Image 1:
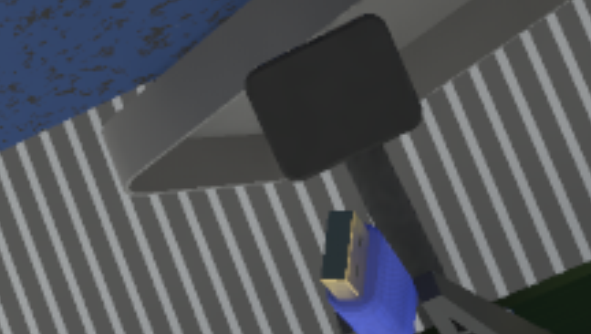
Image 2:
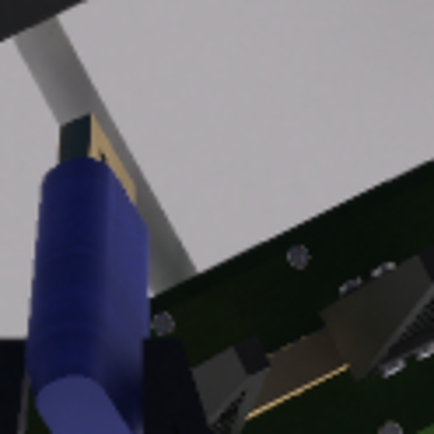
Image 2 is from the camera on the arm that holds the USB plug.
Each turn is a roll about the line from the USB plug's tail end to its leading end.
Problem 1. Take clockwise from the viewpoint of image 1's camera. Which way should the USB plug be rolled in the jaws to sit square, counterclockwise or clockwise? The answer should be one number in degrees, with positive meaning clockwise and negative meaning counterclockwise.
-26.3
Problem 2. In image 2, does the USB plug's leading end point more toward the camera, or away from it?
Away
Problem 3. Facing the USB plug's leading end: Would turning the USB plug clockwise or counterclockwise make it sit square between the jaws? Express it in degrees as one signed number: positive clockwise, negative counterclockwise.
-26.3
